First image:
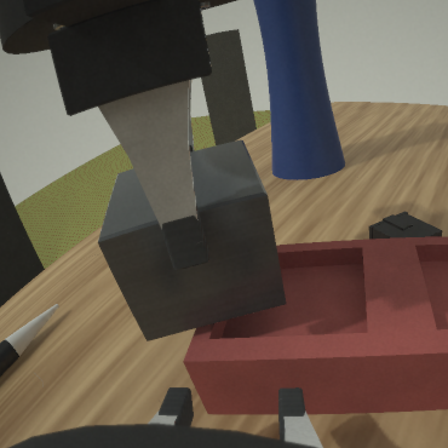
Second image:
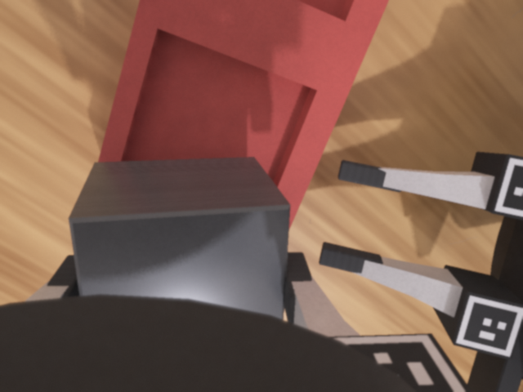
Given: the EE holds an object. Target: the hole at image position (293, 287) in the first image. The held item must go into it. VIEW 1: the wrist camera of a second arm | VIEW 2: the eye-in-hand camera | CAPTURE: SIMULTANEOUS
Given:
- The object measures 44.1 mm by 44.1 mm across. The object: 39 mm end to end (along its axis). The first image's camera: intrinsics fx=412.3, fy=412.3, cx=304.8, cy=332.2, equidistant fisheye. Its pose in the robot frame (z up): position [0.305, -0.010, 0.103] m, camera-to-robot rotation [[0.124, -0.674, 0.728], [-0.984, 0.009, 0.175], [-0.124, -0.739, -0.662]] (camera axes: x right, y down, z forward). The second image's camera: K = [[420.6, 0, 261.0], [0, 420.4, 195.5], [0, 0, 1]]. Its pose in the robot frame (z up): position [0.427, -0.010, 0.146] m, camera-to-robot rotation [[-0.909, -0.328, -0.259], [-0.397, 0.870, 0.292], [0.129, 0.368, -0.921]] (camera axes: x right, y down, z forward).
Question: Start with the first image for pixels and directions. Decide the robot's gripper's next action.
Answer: Swing the object's back end 6° away from the camera, pivoting on its leading end. Twist it 19° clockwise, as seen from its back end. Shift the object 26.7 mm right and 10.2 mm towards the camera. Then guide it straight in.

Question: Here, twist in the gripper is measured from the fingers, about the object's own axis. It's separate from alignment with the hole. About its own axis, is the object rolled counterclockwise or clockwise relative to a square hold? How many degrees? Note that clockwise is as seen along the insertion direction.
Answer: 0°

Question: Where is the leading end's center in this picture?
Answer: (209, 280)

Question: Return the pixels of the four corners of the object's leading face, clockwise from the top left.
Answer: (152, 262), (259, 233), (283, 305), (150, 340)

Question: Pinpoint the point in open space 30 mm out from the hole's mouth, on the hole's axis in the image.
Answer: (278, 204)

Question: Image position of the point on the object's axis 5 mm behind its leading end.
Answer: (205, 269)

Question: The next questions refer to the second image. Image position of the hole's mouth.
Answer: (214, 139)

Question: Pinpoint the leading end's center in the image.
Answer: (180, 229)

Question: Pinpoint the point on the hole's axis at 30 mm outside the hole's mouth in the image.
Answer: (217, 171)

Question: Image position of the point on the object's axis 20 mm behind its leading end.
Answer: (184, 262)

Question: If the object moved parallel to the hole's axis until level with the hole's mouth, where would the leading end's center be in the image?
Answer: (181, 222)

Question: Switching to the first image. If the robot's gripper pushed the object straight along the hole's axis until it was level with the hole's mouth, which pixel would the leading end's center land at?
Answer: (212, 291)

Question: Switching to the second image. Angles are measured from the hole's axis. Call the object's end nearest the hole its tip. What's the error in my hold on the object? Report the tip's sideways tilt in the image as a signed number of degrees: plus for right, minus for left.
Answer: -6°

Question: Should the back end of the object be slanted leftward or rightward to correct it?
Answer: It should be slanted leftward.
